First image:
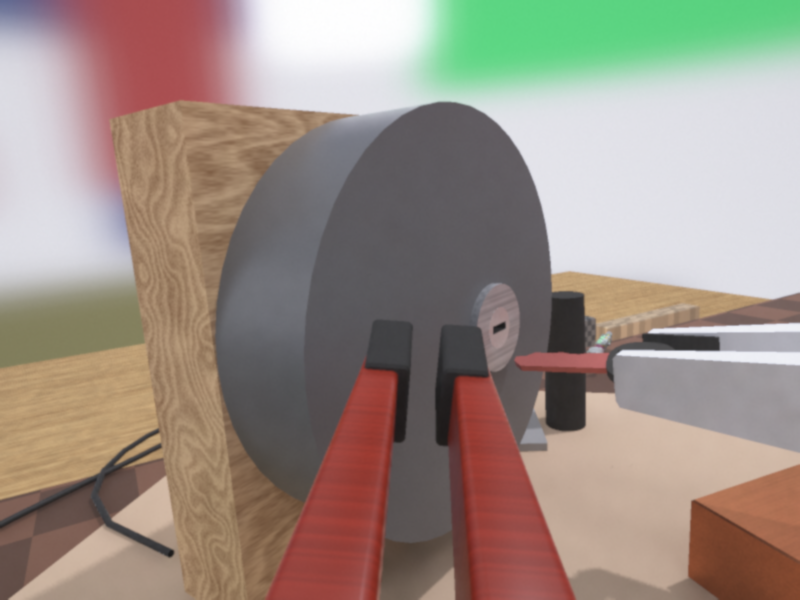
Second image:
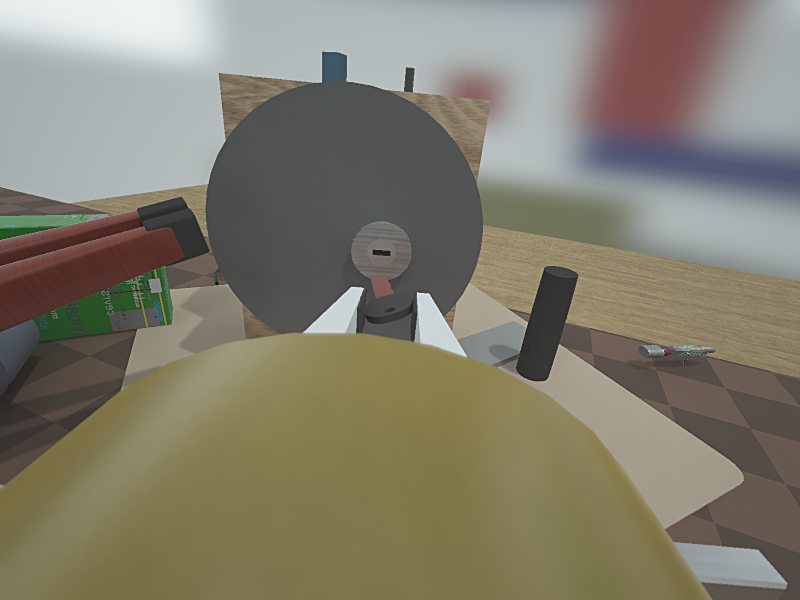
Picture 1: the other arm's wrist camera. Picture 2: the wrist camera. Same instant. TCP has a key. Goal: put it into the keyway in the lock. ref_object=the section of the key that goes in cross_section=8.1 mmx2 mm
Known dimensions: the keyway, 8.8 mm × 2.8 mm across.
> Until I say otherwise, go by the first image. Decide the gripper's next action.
Swing the key's rear end 7.0° down in the image and 5.3° closer to the camera, pivoting on its tip. Turn it 18.2° clockwise, as seen from its rear end. Shift the key 10.3 mm up in the image and 2.9 mm closer to the camera. Then push it straight in.
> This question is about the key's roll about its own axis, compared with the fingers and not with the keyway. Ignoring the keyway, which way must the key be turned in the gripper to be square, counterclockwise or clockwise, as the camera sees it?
It must be turned clockwise in the gripper.
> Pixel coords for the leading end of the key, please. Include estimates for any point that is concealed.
(516, 360)
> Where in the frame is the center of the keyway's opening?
(499, 327)
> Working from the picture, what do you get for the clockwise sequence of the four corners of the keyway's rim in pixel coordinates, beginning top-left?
(492, 326), (505, 320), (505, 328), (493, 334)
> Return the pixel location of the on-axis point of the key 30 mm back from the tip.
(609, 363)
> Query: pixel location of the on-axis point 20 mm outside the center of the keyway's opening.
(555, 334)
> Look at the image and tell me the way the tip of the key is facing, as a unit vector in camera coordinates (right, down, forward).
[-0.85, 0.03, 0.53]
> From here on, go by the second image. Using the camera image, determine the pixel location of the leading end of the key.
(378, 277)
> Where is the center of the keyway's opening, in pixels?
(381, 252)
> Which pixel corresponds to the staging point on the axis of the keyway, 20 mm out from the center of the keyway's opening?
(380, 267)
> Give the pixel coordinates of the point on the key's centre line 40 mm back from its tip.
(389, 308)
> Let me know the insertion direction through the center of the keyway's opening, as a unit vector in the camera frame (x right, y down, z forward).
[-0.02, -0.43, 0.90]
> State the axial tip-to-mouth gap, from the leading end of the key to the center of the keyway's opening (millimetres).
6.1 mm
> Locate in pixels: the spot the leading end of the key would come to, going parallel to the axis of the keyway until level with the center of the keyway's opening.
(379, 272)
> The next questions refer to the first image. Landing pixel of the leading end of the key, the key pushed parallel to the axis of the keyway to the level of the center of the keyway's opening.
(499, 358)
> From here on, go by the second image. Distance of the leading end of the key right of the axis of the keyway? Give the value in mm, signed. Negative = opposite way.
-0.4
